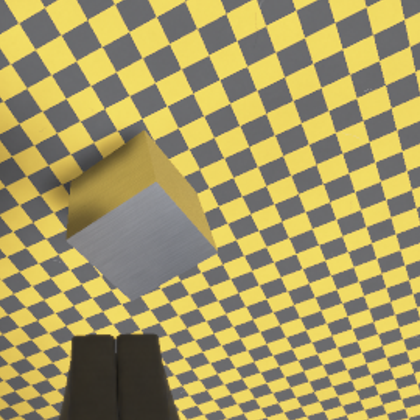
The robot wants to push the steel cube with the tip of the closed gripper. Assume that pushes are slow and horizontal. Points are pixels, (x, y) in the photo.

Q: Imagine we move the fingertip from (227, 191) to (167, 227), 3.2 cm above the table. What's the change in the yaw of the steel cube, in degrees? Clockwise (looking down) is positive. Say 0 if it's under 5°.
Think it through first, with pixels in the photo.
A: In the photo, it goes mostly left.
The center of mass is at (138, 213). Projected to the push's height, it's at (139, 223).
The push's line passes below the center of mass.
Pushing left, below the center of mass, turns it clockwise.
Answer: 22
